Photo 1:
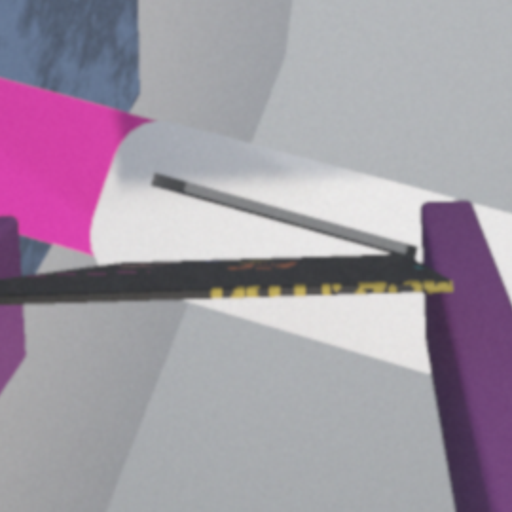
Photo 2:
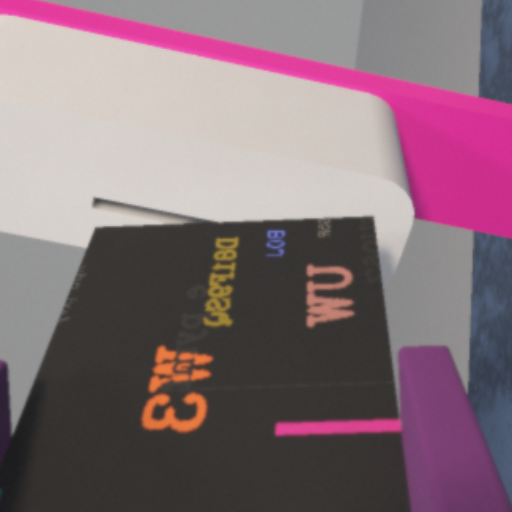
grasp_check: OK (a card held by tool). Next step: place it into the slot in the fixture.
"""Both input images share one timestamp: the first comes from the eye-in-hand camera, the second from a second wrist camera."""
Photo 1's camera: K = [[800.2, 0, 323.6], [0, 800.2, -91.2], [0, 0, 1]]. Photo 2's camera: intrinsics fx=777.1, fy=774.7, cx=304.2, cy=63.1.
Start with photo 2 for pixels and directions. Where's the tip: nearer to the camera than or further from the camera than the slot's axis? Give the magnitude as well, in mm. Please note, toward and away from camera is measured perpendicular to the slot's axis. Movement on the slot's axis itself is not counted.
8.4 mm nearer
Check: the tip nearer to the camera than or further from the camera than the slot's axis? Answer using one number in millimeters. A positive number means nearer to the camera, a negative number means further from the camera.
8.4
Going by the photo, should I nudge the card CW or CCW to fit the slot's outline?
Nudge it 16.4° CW.
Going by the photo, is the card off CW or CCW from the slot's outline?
It's off 16.4° CCW.
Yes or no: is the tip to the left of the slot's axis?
no
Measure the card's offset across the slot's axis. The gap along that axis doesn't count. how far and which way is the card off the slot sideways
1.4 mm right
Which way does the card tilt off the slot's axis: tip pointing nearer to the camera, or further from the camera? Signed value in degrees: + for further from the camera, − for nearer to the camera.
-0.4
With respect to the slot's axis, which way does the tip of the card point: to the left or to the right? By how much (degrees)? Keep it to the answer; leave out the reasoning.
0.4 degrees left
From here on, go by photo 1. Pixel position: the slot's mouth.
x=281, y=215
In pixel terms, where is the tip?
x=261, y=260
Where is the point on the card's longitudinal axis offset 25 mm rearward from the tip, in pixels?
x=243, y=266
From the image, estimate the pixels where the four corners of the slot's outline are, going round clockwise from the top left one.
x=154, y=172, x=418, y=246, x=415, y=260, x=150, y=185
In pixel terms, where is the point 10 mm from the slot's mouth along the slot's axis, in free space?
x=277, y=215
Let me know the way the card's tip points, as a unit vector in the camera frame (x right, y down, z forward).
[0.04, 0.37, 0.93]
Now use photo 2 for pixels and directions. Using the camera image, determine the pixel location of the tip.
x=234, y=222
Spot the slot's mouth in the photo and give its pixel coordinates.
x=226, y=228
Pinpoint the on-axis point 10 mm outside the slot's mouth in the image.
x=221, y=260
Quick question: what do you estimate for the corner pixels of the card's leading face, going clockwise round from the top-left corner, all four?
x=102, y=225, x=366, y=215, x=366, y=219, x=103, y=229
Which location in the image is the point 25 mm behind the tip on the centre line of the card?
x=221, y=316
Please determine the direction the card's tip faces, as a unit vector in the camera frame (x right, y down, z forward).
[0.00, -0.43, 0.90]
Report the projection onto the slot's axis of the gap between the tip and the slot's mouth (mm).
8.6
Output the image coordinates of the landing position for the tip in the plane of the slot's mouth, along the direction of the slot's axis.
x=238, y=197
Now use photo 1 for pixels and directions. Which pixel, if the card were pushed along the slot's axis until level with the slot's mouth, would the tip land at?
x=266, y=258
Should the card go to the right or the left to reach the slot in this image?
The right
